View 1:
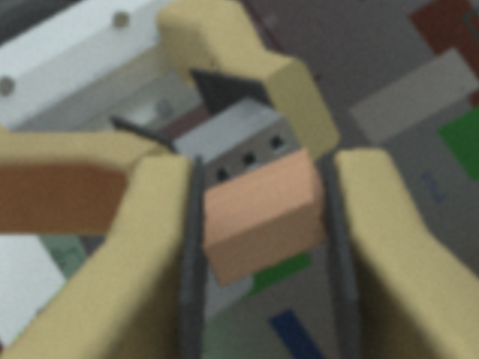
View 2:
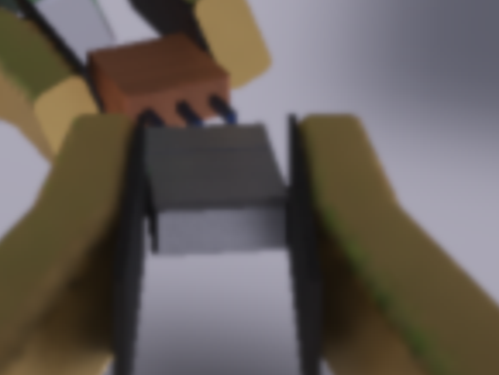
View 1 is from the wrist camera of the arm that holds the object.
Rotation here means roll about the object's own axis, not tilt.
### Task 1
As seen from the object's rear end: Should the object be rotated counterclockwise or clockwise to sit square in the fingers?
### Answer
Clockwise

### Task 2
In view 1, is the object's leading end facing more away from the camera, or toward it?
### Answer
Away

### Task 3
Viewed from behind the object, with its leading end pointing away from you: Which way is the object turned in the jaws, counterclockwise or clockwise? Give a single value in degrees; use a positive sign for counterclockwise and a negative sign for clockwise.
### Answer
22

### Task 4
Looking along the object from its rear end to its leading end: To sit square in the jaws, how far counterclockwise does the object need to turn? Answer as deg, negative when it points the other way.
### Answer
-22
